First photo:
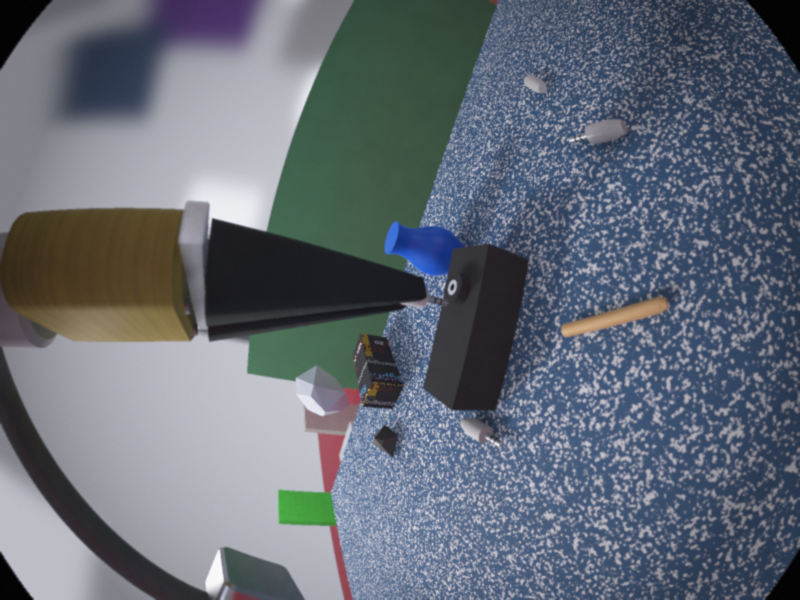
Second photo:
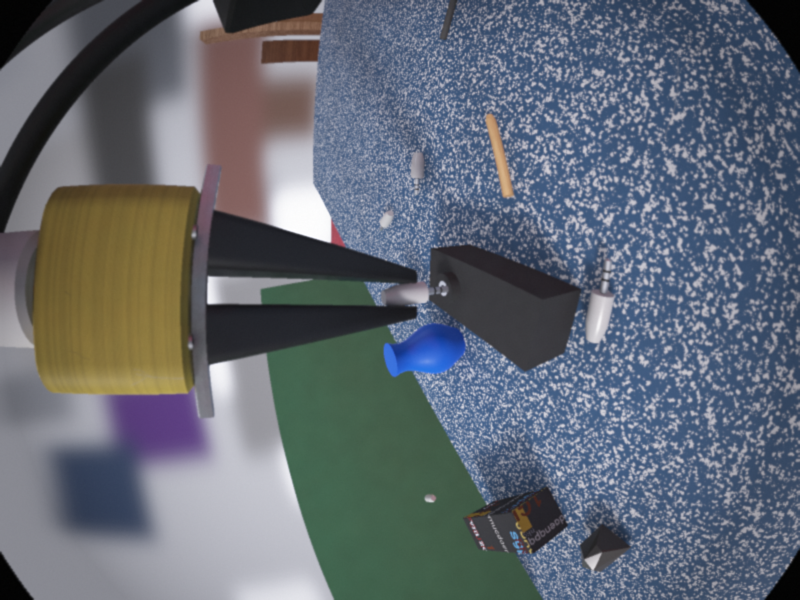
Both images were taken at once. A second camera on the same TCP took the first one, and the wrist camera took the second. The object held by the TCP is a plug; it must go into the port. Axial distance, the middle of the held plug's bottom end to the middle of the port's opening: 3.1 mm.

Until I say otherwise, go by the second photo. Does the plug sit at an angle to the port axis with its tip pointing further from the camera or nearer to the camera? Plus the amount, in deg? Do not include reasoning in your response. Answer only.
further, 1 degree
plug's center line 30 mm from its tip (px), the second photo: (392, 296)
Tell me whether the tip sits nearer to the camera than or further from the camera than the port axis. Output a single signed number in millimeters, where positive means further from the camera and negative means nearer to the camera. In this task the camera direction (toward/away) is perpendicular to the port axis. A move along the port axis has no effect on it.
-9.4
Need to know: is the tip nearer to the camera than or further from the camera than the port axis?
nearer
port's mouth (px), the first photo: (452, 287)
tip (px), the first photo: (447, 303)
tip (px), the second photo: (447, 288)
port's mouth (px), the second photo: (442, 288)
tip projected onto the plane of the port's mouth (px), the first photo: (452, 304)
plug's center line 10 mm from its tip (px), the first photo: (430, 299)
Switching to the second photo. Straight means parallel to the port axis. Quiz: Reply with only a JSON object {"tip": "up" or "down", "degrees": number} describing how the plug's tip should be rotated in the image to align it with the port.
{"tip": "up", "degrees": 2}
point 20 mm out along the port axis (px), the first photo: (418, 278)
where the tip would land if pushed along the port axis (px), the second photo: (452, 288)
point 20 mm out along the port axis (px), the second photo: (409, 294)
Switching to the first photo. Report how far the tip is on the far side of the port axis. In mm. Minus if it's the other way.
-4.0
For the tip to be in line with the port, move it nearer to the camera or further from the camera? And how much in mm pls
further, 4.0 mm
